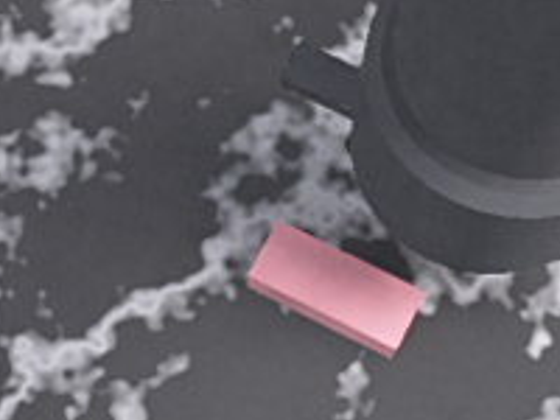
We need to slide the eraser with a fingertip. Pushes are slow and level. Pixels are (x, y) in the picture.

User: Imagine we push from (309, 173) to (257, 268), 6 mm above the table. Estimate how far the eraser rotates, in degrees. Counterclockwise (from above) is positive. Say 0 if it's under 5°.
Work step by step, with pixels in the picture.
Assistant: In the picture, it goes mostly down.
The center of mass is at (335, 289).
The push's line passes left of the center of mass.
Pushing down, left of the center of mass, turns it counterclockwise.
Answer: 38
